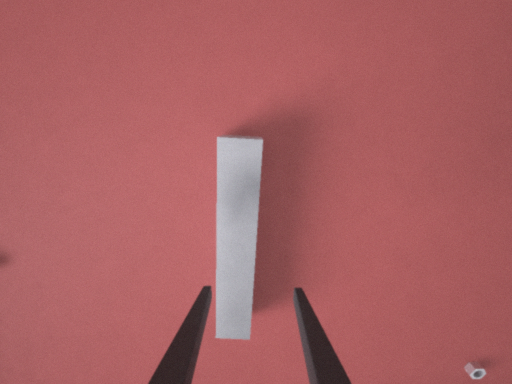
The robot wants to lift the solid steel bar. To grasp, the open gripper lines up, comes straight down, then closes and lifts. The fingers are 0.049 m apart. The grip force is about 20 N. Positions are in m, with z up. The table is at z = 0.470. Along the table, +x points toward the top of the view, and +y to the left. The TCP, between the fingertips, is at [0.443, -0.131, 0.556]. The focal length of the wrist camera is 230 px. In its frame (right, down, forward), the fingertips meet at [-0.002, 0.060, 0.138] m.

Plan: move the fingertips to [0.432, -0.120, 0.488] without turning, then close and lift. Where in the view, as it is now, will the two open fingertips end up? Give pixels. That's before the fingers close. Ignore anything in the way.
[213, 247] and [268, 248]

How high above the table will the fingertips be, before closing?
0.018 m

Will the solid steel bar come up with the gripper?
Yes.

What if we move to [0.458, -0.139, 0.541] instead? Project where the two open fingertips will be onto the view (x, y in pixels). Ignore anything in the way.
[226, 254] and [303, 256]

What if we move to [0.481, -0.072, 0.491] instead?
[150, 196] and [210, 198]
